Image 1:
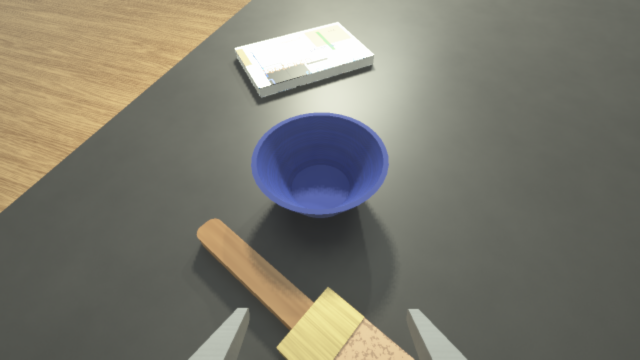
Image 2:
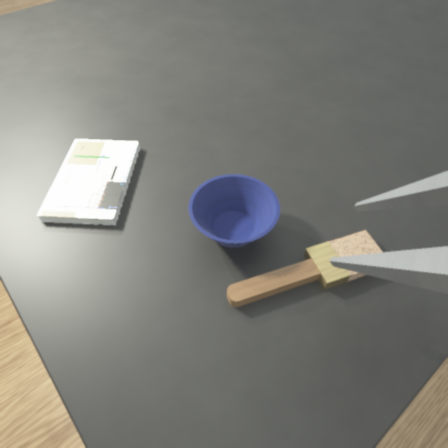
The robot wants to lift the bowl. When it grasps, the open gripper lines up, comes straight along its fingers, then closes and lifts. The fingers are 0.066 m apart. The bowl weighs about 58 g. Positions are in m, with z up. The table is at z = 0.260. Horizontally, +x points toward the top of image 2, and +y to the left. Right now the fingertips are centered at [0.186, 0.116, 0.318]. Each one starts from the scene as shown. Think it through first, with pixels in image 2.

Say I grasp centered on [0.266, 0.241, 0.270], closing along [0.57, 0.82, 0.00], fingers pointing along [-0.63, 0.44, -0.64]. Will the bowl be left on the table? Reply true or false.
Open fingertips: [185, 189] and [232, 214]
Their height above the table: 0.010 m
Way in: a finger hits the bowl at [254, 178].
Answer: true

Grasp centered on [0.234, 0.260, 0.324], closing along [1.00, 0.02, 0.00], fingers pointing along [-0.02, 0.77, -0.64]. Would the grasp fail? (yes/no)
Open fingertips: [187, 164] and [184, 214]
Their height above the table: 0.064 m
Way in: clear.
Between the pads: nothing. They close 0.046 m to the side of it.
Answer: yes
